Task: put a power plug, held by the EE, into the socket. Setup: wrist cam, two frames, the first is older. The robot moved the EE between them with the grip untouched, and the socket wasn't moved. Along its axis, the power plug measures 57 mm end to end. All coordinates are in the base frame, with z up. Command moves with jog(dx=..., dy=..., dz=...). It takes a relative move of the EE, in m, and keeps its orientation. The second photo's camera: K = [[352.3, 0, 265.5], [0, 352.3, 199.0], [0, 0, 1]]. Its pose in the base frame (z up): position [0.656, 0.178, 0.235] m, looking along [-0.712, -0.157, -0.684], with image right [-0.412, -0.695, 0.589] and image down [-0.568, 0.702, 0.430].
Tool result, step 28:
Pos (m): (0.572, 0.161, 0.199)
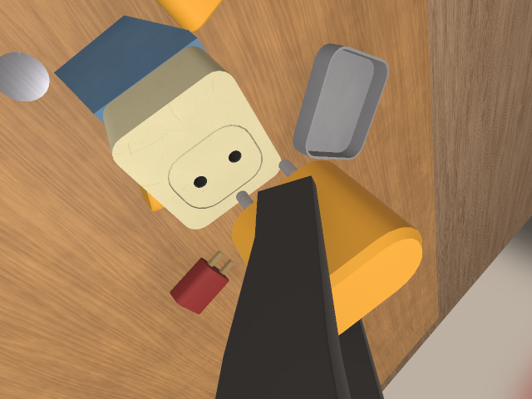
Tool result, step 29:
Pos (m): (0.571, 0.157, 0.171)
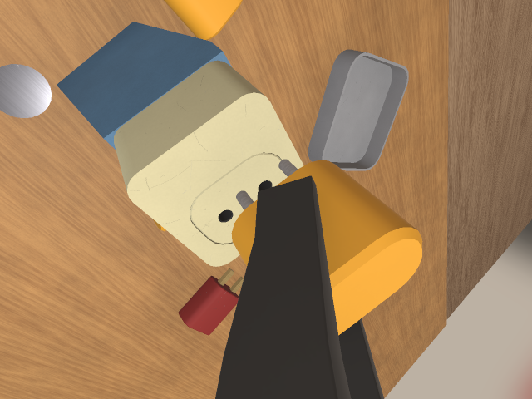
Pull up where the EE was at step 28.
(0.572, 0.161, 0.199)
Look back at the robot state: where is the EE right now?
(0.571, 0.157, 0.171)
